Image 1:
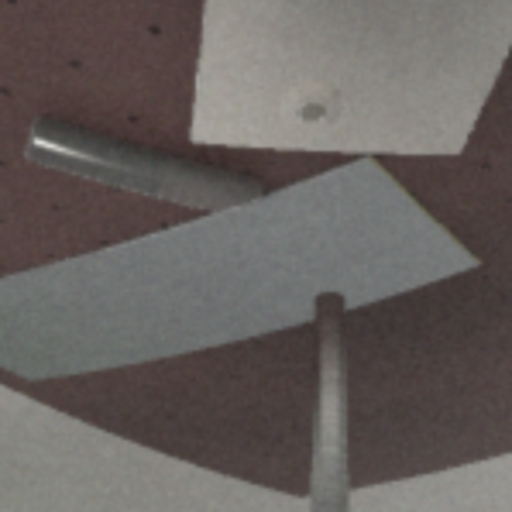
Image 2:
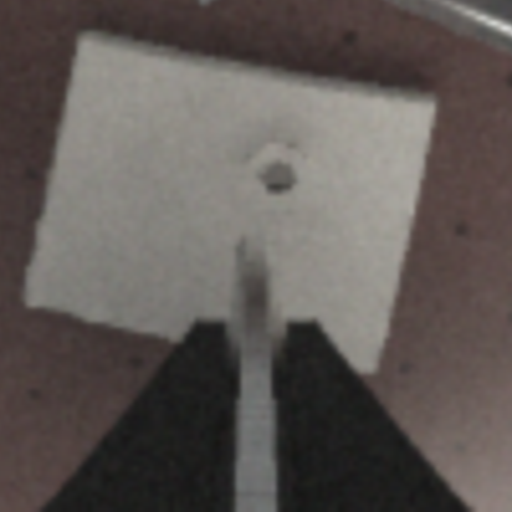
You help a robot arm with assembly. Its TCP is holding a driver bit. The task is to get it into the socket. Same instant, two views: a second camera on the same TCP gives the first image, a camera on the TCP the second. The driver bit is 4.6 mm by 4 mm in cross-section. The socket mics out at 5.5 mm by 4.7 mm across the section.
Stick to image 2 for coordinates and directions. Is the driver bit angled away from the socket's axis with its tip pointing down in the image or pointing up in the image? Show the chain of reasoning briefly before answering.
Tip at (256, 246)
50 mm back along its center line: (256, 396)
If it were straight, that would be at (198, 412)
The difference has a component of 17.2 px up in the image
At about 10.64 px/mm, that's 17.2 / 10.64 = 1.6 mm
Its tail end leans asin(1.6 / 50) = 2° that way, so its tip points down in the image
Answer: down
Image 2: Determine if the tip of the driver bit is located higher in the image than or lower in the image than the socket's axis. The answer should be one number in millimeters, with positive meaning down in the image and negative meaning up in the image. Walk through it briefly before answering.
Tip at (256, 246), socket at (277, 178)
Gap along the axis ≈ 36.0 mm
Pushed straight in, it lands at (277, 179)
Its miss has a component of 1.5 px down in the image
Scale that way ≈ 6.25 px/mm
Offset = 1.5 / 6.25 = 0.2 mm
Answer: +0.2
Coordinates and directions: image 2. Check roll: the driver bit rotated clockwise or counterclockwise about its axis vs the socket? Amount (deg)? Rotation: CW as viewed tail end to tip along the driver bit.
Hard to tell from this view: probably between 23° clockwise and 19° counterclockwise. I'd look again from closer, or from another side.
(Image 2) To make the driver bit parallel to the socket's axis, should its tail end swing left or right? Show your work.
Tip at (256, 246)
50 mm back along its center line: (256, 396)
If it were straight, that would be at (198, 412)
The difference has a component of 57.7 px right
At about 13.64 px/mm, that's 57.7 / 13.64 = 4.2 mm
Its tail end leans asin(4.2 / 50) = 5° that way, so its tip points left
Answer: left
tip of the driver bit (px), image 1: (329, 296)
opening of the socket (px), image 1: (312, 113)
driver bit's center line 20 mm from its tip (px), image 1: (329, 423)
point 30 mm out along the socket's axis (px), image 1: (326, 262)
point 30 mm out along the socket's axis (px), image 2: (260, 231)
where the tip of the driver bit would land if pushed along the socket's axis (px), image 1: (312, 112)
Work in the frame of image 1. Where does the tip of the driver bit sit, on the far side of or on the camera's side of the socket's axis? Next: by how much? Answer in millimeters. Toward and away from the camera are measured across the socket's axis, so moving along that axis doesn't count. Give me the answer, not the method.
0.2 mm to the camera's side
